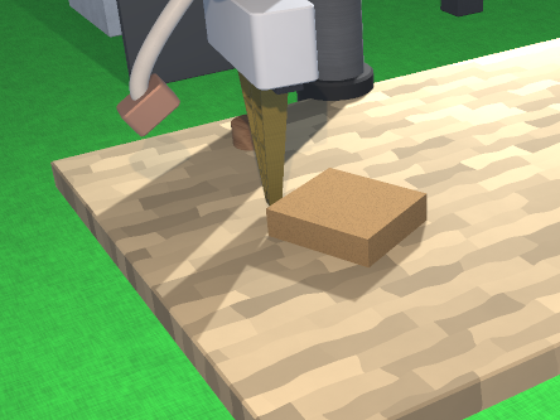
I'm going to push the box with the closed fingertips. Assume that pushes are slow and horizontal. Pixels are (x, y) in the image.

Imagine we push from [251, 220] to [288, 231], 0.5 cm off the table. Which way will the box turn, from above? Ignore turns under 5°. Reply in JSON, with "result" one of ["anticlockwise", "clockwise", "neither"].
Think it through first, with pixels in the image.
In the image, it goes mostly right.
The center of mass is at [348, 214]. Projected to the push's height, it's at [348, 222].
The push's line passes below the center of mass.
Pushing right, below the center of mass, turns it counterclockwise.
Answer: {"result": "anticlockwise"}
